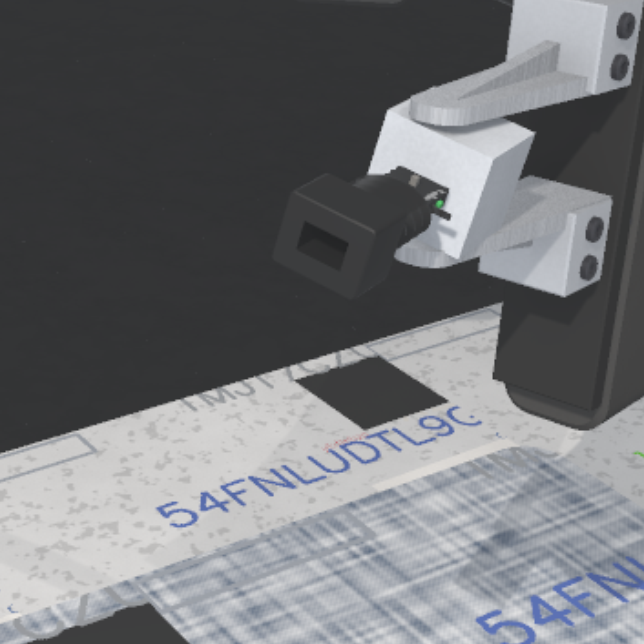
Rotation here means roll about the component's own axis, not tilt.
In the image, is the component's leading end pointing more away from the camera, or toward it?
toward
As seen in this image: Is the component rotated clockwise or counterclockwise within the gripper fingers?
clockwise
